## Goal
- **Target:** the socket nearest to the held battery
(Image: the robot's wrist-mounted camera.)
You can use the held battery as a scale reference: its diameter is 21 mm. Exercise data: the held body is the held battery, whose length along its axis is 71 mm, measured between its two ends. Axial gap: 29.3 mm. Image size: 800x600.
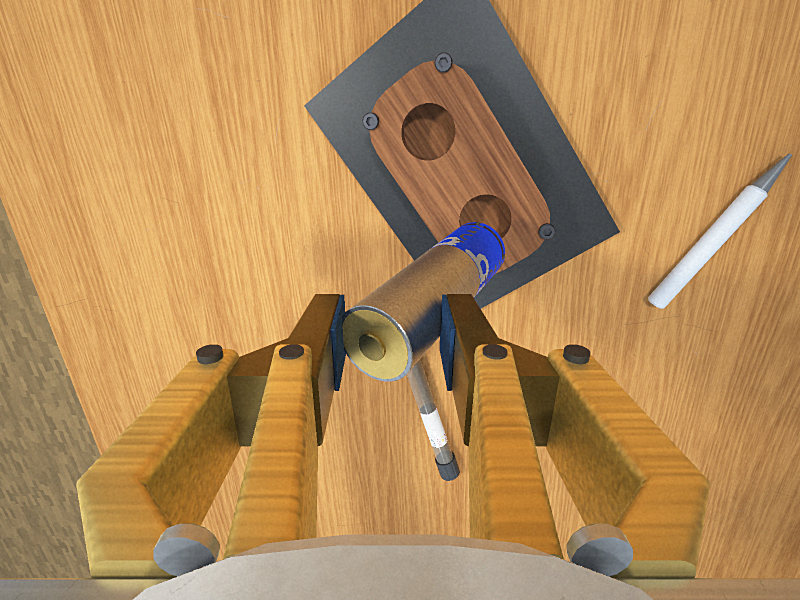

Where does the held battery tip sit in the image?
(477, 249)
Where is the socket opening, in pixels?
(485, 220)
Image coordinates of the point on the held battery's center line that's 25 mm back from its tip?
(449, 275)
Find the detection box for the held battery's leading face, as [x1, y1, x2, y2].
[450, 221, 505, 276]
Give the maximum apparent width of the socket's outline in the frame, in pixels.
53 px
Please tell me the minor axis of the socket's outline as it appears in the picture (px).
50 px
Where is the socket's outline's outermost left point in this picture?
(459, 219)
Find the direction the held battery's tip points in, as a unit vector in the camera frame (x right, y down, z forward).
[0.50, -0.41, 0.76]
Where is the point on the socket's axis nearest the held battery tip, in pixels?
(487, 239)
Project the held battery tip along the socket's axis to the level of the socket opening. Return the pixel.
(476, 229)
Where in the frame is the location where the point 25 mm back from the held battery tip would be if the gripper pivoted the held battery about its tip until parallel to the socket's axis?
(478, 273)
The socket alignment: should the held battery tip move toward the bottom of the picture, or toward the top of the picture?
up
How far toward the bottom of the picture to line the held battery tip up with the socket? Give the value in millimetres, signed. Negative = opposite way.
-4
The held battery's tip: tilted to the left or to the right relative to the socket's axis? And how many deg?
right, 21.0°
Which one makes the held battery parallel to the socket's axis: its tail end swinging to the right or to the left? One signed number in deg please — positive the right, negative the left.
21.0
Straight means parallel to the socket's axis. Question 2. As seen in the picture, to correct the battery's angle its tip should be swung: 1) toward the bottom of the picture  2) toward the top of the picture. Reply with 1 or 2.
1
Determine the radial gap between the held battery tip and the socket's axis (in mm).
5 mm
